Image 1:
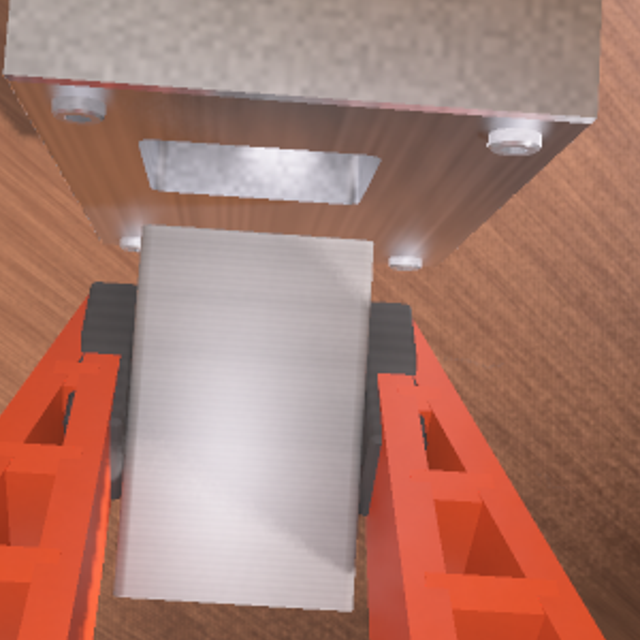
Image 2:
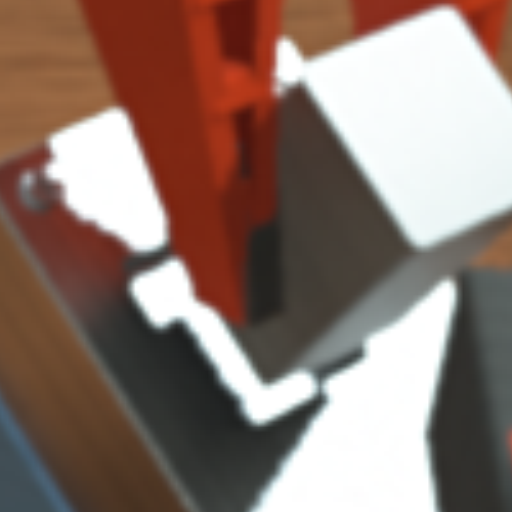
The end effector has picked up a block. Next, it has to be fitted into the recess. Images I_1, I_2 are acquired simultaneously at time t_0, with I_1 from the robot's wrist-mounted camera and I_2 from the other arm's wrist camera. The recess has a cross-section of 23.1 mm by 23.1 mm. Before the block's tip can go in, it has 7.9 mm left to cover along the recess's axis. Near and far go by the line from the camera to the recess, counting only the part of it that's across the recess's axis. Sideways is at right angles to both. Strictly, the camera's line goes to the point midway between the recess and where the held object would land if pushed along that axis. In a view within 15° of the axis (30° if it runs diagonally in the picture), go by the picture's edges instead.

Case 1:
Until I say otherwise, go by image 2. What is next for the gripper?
It's lined up and straight, so guide it straight in.
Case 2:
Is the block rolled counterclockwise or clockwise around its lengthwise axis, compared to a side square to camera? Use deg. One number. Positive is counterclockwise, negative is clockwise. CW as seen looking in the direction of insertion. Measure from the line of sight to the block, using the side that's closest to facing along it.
-16
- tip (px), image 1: (254, 251)
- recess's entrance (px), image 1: (257, 174)
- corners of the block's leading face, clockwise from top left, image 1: (141, 223), (375, 240), (349, 274), (151, 260)
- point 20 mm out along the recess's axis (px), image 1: (244, 369)
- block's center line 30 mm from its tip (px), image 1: (234, 550)
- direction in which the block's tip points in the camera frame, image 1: [0.07, -0.99, 0.11]
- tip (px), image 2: (281, 276)
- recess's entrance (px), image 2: (248, 310)
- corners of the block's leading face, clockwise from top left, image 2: (155, 226), (299, 164), (404, 325), (262, 394)
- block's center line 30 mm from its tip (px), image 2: (414, 144)
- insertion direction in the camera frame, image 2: [-0.38, 0.44, 0.81]
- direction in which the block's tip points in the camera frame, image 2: [-0.38, 0.44, 0.81]
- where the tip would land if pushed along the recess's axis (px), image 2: (249, 308)
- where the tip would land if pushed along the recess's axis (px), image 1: (259, 174)
